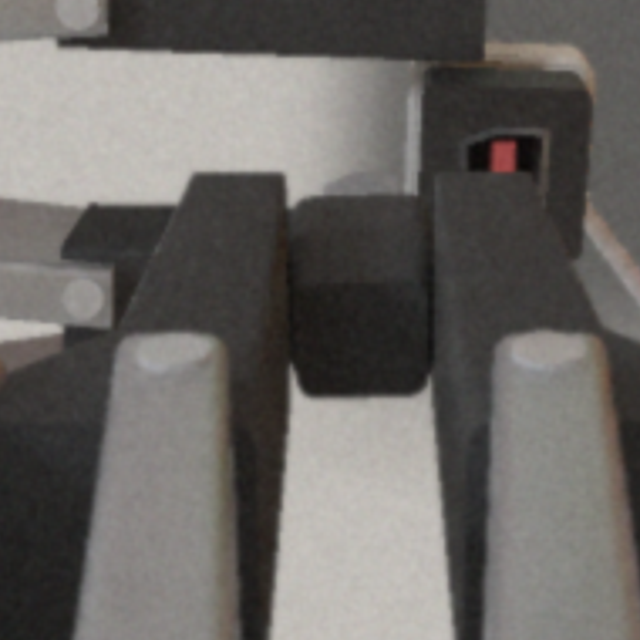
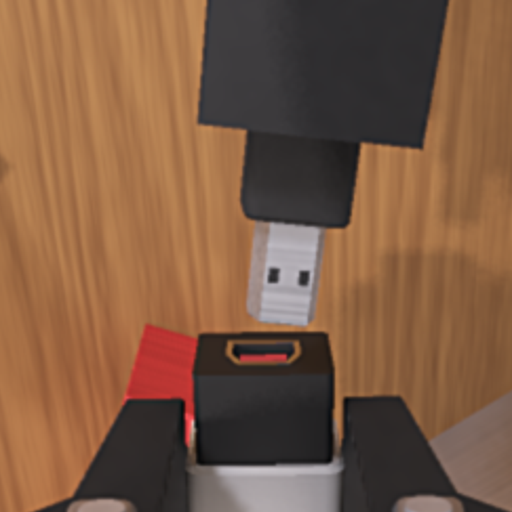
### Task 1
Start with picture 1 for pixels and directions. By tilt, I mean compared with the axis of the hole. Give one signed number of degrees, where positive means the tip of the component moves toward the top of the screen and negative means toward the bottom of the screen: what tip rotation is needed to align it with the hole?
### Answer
-7
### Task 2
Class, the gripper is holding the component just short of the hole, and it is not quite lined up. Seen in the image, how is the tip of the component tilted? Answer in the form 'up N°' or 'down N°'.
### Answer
up 7°
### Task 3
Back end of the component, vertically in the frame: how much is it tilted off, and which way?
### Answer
7°, down
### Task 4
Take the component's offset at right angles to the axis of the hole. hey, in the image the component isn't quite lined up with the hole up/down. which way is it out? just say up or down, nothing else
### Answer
down
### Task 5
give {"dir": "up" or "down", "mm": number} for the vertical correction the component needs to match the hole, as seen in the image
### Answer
{"dir": "up", "mm": 1.6}
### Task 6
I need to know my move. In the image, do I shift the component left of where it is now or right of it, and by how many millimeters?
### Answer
Right of it, 14.7 mm
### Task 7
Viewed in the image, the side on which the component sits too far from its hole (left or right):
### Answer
Left
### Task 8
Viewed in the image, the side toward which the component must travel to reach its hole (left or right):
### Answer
Right
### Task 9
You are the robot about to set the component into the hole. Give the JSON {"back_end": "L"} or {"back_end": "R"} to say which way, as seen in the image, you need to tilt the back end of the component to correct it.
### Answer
{"back_end": "L"}
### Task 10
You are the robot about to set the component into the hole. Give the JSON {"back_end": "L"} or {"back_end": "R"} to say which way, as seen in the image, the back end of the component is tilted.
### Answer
{"back_end": "R"}
